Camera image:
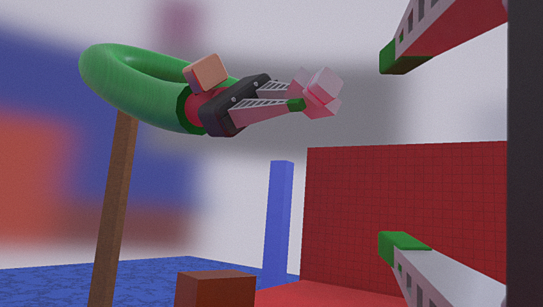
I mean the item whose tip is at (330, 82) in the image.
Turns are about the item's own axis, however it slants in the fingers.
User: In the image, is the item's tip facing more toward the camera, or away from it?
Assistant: toward
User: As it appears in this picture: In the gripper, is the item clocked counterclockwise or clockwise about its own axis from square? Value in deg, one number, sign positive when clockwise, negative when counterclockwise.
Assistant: -16
